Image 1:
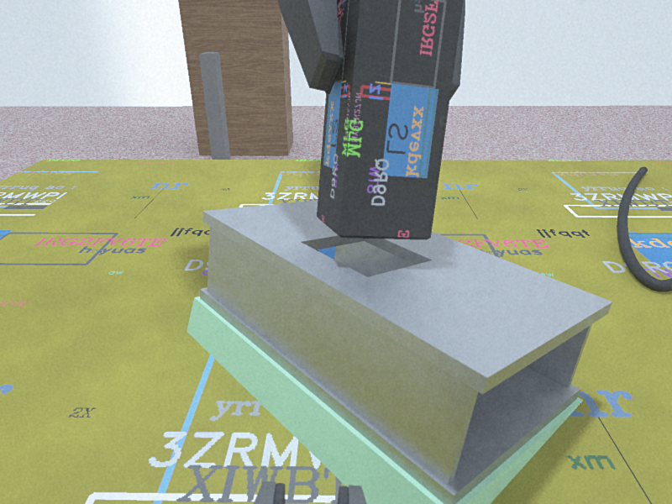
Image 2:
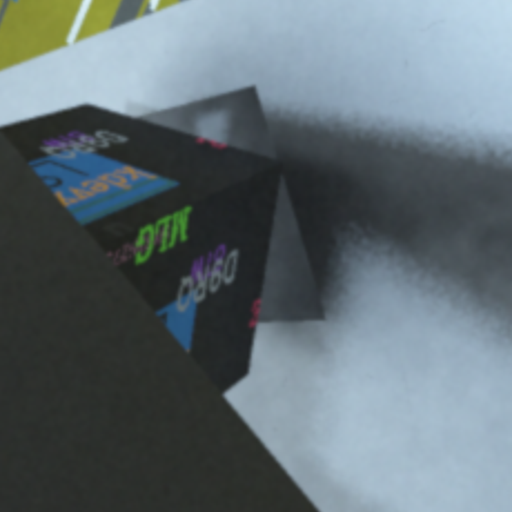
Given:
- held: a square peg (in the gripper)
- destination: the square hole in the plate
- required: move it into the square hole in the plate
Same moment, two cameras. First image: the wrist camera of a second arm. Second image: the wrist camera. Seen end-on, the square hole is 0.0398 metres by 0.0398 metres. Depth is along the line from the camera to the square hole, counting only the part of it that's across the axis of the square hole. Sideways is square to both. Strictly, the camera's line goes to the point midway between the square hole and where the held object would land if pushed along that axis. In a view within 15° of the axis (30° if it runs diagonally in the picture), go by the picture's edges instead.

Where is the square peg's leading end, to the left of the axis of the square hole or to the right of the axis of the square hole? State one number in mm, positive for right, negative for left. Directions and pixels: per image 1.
0
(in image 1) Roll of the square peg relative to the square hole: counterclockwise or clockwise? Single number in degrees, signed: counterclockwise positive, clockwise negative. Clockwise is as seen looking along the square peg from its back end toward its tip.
-28
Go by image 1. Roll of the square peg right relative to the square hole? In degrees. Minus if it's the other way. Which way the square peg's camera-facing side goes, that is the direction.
-28
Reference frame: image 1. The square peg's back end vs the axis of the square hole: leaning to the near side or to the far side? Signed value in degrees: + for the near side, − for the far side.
-6
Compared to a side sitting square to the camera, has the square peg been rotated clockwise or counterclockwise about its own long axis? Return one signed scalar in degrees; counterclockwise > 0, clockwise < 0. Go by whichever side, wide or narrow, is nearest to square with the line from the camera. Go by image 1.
20
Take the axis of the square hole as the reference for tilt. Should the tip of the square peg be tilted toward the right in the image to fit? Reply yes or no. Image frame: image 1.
no
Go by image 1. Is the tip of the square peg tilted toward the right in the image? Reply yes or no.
yes
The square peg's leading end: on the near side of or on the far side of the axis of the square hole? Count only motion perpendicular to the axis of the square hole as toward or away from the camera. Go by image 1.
far side
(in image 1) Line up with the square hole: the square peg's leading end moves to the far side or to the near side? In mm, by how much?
near side, 1 mm
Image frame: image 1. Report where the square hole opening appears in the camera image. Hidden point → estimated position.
(366,251)
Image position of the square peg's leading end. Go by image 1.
(369,229)
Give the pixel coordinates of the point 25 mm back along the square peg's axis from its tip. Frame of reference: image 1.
(376,168)
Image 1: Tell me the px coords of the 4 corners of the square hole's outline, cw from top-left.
(300,241), (365,230), (432,260), (367,277)
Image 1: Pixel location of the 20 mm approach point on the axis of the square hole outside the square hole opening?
(373,205)
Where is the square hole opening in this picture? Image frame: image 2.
(194,214)
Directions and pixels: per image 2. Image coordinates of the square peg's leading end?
(167,229)
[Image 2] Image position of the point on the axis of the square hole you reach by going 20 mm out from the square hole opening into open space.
(123,239)
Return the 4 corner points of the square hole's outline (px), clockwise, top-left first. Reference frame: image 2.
(89,129), (255,84), (326,320), (142,326)
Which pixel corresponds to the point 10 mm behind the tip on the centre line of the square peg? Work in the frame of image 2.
(136,244)
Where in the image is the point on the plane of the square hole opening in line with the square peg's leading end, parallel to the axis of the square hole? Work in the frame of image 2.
(199,218)
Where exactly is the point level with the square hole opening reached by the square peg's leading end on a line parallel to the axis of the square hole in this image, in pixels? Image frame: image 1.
(366,250)
